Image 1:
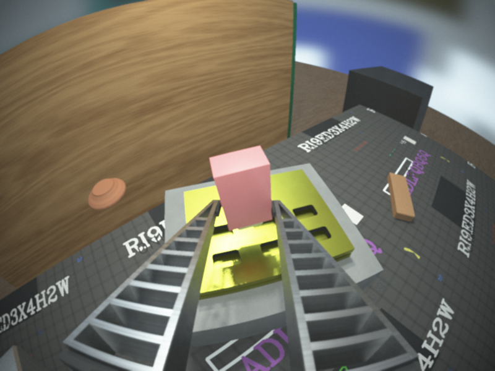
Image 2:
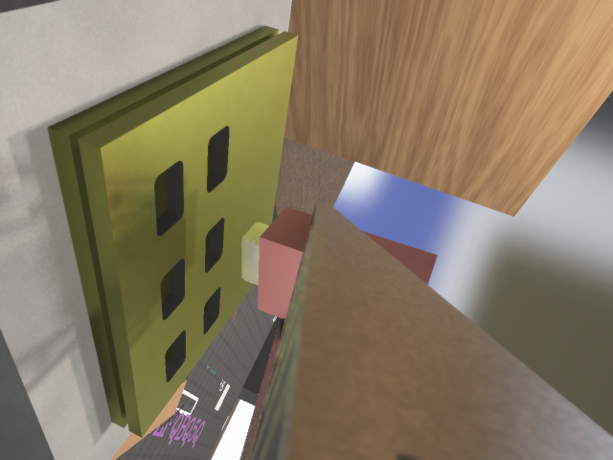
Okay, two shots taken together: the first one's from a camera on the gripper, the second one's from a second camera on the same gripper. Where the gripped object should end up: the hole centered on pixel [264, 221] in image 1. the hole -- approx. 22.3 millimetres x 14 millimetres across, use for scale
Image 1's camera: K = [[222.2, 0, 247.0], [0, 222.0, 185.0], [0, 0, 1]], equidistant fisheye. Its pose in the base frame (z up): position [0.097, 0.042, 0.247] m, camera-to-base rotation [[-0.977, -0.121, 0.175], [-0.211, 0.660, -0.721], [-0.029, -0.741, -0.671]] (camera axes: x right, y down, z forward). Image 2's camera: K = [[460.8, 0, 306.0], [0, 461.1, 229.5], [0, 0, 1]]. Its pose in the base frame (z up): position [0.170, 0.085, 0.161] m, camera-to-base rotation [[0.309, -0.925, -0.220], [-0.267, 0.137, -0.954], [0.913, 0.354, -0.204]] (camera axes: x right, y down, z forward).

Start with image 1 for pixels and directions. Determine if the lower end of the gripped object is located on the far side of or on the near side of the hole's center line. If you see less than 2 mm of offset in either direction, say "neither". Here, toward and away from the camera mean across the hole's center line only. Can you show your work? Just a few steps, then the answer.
Image 1: tip at [248, 222], hole at [264, 221]
Image 2: tip at [249, 250], hole at [214, 245]
Let g be the gap along the axis, d the offset away from image 1's camera, and s the offset to the right in image 1
s ≈ -13.0 mm
In image 1 it looks -0.8 mm out along the axis: 0.62 g + 0.78 d + 0.04 s = -0.8
In image 2 it looks 11.6 mm out along the axis: 0.93 g + 0.32 d + 0.18 s = 11.6
Solving: g = 20.8 mm, d = -16.9 mm
Final answer: Near side

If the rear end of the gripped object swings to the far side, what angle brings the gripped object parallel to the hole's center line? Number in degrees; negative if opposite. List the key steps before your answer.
If it were straight, the gripped object would be seen about 38° from end-on
It's seen about 36° from end-on
Its rear end leans 38 - 36 = 2° to the near side, so its tip points to the far side
Final answer: 2

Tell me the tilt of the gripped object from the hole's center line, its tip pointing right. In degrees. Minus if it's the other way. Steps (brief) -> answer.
Tip at [248, 222]
50 mm back along its center line: [240, 173]
If it were straight, that would be at [246, 171]
The difference has a component of 6.1 px left
At about 1.64 px/mm, that's 6.1 / 1.64 = 3.7 mm
Its rear end leans asin(3.7 / 50) = 4° that way, so its tip points right
Final answer: 4

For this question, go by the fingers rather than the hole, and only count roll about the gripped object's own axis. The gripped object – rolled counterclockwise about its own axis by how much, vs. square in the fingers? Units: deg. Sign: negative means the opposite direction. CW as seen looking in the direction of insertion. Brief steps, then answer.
Across its tip, its midline runs from [237, 225] to [260, 219]
Square in the fingers, that would run from [236, 222] to [260, 221]
So it's rolled about 16° counterclockwise
Final answer: 16
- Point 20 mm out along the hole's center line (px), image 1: [265, 206]
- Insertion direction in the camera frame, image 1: [0.03, 0.74, 0.67]
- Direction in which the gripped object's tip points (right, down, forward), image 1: [0.10, 0.71, 0.70]
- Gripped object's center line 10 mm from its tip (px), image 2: [275, 259]
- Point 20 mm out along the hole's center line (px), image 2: [259, 264]
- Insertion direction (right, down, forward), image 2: [-0.91, -0.35, 0.20]
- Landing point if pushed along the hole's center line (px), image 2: [197, 229]
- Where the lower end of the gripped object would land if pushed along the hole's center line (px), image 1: [249, 237]
